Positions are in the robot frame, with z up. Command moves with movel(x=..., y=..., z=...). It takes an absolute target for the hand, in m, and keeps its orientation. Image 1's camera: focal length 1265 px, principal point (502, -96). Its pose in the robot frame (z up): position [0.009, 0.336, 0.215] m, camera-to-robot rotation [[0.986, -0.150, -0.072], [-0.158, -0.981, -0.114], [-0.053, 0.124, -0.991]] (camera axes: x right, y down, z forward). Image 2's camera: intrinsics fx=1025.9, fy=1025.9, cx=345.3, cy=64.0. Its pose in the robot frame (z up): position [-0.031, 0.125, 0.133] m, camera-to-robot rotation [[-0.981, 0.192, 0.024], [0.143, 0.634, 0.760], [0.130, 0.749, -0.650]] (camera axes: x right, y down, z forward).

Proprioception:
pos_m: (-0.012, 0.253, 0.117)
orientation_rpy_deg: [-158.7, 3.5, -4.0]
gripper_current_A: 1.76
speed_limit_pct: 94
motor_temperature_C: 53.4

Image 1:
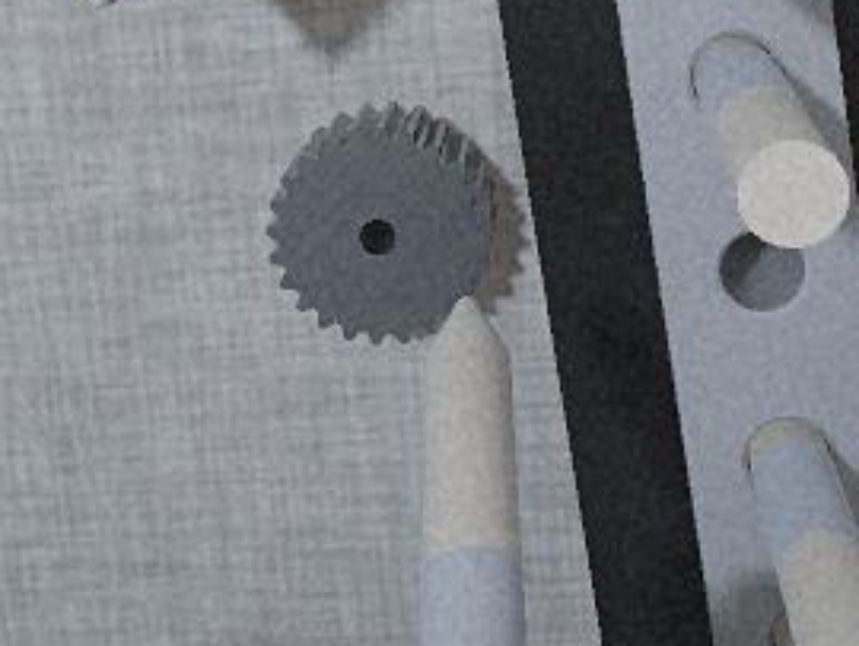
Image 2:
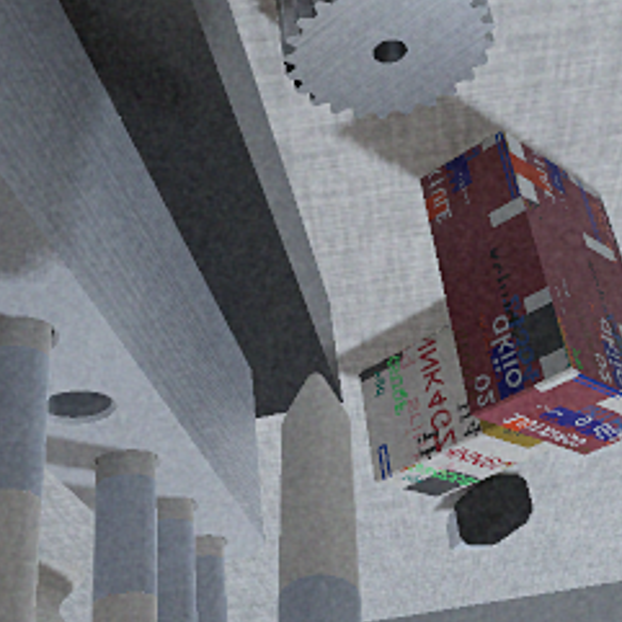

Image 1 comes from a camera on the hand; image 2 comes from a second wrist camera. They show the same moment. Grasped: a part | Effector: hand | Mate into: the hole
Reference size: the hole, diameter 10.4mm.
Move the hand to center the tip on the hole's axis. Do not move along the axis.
movel(x=0.024, y=0.251, z=0.117)
